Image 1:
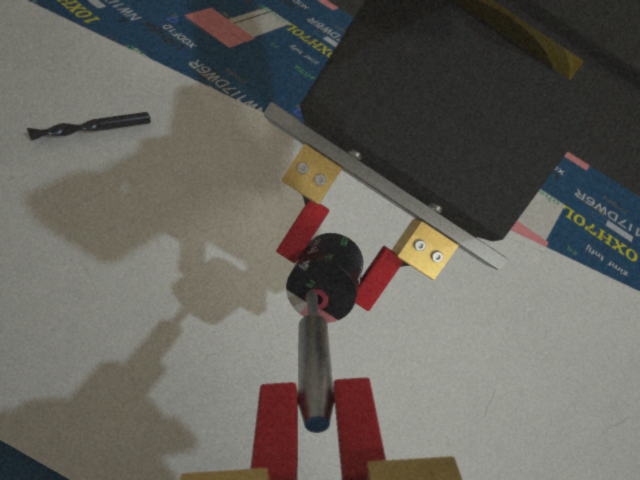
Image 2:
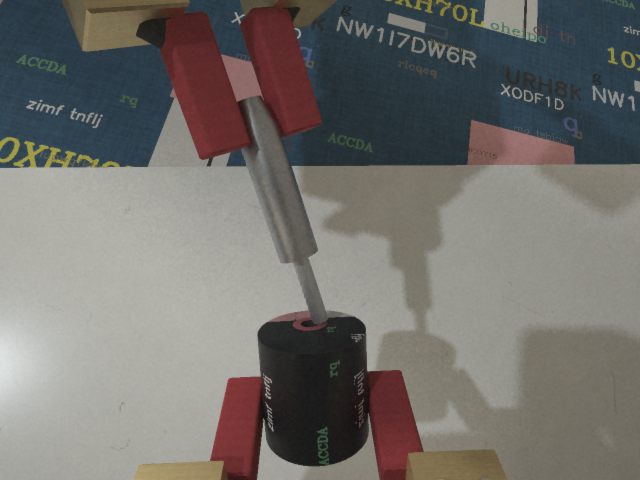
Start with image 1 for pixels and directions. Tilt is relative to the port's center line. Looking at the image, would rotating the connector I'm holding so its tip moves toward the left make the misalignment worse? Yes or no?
Yes
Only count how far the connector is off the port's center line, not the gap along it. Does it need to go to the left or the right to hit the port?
right
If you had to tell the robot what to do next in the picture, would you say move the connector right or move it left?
I'd say move it right.
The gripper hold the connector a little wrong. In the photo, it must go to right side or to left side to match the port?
Right side
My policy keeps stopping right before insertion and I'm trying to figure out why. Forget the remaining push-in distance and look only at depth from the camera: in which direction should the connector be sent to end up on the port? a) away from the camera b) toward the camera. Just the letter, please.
a
